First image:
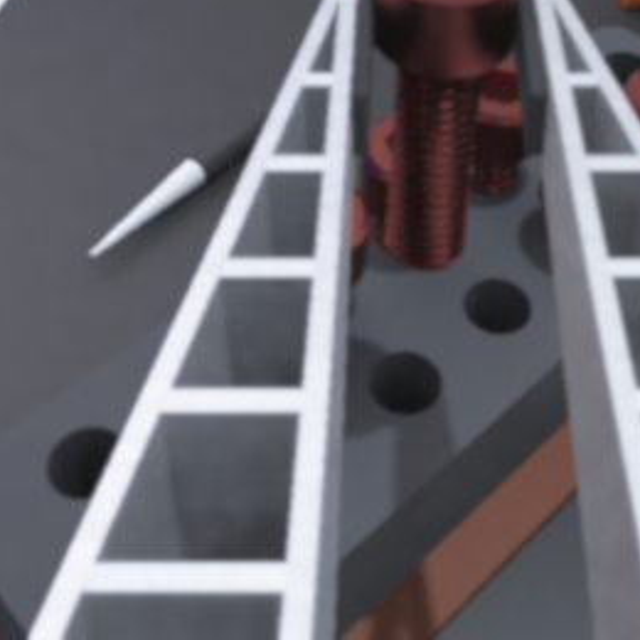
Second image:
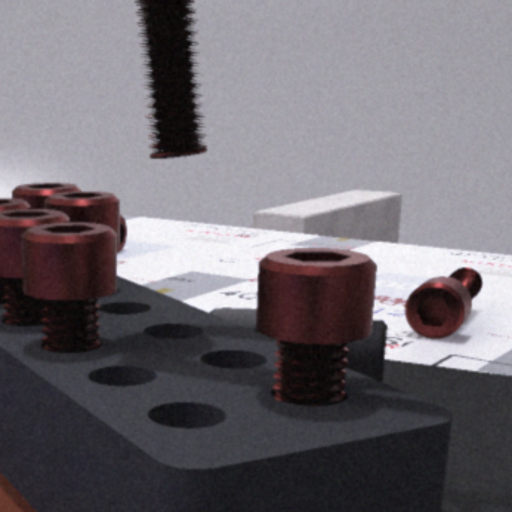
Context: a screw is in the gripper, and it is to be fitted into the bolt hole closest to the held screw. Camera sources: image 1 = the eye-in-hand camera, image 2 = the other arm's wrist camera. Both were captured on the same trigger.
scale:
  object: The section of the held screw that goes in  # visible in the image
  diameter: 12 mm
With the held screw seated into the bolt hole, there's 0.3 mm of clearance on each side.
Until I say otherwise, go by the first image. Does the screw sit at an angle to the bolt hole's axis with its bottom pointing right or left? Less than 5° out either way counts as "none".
none
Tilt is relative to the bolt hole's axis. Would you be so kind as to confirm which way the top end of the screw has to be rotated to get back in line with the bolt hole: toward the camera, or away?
Toward
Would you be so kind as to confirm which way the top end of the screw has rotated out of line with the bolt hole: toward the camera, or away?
Away
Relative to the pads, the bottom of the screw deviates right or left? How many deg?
3° left
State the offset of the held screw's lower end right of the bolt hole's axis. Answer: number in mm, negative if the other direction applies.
0.7
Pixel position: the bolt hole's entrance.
(405, 382)
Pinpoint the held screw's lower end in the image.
(425, 245)
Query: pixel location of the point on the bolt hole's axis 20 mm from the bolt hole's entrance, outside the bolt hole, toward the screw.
(413, 309)
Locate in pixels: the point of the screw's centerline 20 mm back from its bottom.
(433, 140)
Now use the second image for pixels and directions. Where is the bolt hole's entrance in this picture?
(173, 330)
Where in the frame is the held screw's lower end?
(178, 155)
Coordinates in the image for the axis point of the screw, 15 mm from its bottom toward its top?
(171, 76)
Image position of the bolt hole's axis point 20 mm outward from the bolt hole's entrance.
(174, 235)
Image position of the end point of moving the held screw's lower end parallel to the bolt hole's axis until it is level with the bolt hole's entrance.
(175, 330)
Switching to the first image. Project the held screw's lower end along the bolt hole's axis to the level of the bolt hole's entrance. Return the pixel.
(409, 384)
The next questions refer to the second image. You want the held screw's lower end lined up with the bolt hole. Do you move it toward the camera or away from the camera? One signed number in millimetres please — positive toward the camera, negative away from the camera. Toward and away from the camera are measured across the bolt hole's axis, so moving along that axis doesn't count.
0.6
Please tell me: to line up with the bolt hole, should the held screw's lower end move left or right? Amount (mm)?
0.5 mm left
